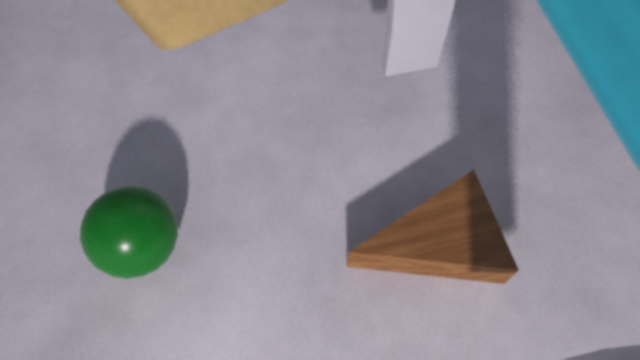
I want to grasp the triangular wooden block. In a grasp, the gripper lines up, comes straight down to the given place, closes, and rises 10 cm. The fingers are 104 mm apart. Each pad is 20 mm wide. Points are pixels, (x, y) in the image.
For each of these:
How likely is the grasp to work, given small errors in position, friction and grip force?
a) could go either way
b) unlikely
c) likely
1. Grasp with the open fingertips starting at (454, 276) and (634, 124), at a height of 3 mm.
b
